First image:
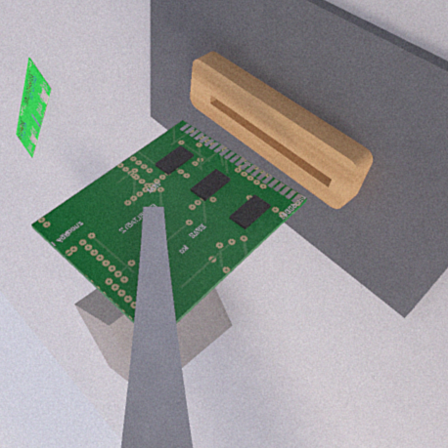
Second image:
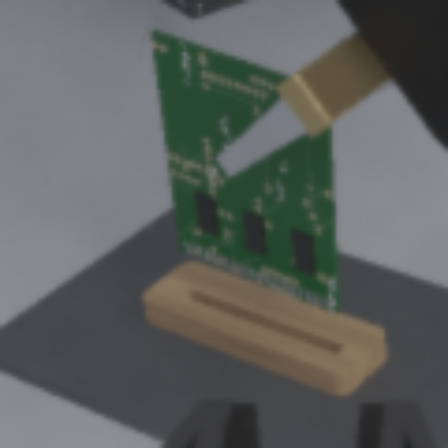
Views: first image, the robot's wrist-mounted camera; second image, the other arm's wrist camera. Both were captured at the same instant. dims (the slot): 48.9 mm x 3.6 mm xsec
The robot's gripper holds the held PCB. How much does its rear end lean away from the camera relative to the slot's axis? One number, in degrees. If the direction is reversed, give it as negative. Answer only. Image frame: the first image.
-2
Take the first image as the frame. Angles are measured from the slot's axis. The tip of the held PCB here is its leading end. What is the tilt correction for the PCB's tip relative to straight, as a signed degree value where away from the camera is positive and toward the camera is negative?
-2°
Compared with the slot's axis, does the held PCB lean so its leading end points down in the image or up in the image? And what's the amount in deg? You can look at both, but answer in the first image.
up, 4°
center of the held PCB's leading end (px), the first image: (240, 157)
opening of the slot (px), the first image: (265, 138)
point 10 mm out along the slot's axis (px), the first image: (243, 152)
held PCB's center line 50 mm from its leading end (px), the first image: (116, 256)
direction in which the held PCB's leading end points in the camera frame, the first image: [0.71, -0.54, 0.45]
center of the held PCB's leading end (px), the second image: (257, 280)
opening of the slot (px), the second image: (261, 320)
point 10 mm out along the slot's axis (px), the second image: (255, 287)
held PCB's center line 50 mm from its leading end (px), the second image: (241, 98)
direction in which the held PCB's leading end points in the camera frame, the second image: [-0.04, 0.77, 0.64]
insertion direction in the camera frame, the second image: [0.03, 0.80, 0.60]
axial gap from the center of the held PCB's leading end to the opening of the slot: 12.2 mm
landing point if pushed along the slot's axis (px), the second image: (264, 321)
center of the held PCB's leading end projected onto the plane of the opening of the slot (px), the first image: (268, 139)
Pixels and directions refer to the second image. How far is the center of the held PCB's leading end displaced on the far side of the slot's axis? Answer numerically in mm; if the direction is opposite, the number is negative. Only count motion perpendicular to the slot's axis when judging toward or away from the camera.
-0.6
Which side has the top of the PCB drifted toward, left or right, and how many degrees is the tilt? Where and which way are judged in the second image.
Right, 3°
